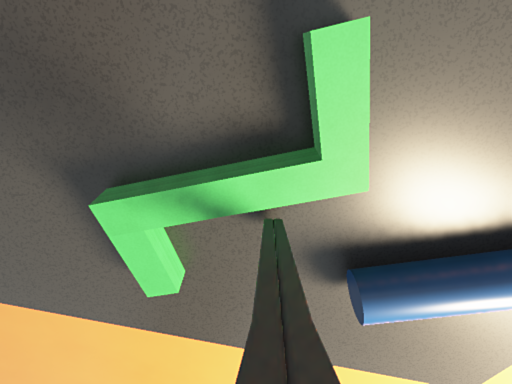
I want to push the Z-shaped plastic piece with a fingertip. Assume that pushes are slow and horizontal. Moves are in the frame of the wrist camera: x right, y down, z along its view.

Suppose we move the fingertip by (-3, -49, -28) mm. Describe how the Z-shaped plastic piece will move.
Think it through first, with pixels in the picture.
The push goes from (272, 225) to (270, 110).
In the picture, it goes mostly up.
The center of mass is at (227, 189).
The push's line passes right of the center of mass.
Pushing up, right of the center of mass, turns it counterclockwise.
Answer: It slides, and turns counterclockwise by about 25° (seen from above).
